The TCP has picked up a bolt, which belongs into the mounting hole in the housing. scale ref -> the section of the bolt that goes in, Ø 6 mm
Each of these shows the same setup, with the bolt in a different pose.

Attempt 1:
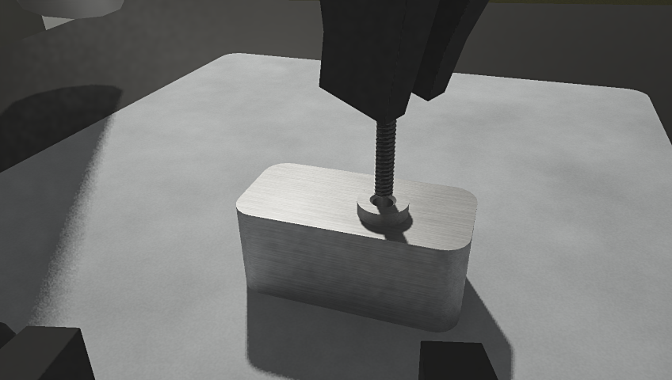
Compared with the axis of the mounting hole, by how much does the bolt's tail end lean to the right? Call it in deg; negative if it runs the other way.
0
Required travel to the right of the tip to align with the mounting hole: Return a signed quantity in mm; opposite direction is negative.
0.0
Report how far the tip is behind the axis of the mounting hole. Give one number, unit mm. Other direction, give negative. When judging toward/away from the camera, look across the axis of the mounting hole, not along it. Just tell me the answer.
0.0
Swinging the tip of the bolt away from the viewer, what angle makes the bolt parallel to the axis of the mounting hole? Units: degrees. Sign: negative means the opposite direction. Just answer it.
0
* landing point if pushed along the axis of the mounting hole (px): [383, 200]

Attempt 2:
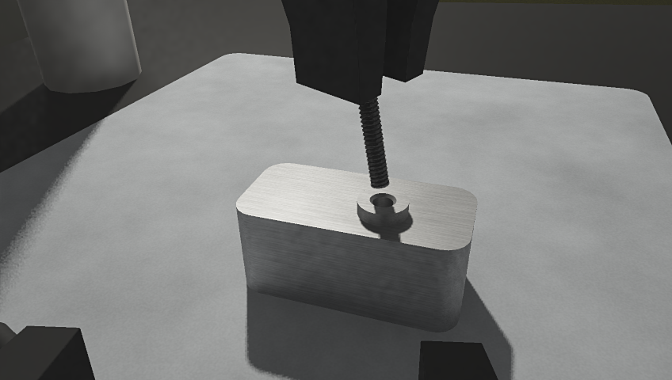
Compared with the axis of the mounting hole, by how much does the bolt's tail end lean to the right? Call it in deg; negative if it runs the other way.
-10
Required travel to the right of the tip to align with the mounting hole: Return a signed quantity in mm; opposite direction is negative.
1.0
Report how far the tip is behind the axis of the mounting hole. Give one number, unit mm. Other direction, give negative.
0.9
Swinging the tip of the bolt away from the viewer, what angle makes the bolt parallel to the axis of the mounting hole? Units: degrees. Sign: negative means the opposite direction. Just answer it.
6
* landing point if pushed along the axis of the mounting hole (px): [379, 198]
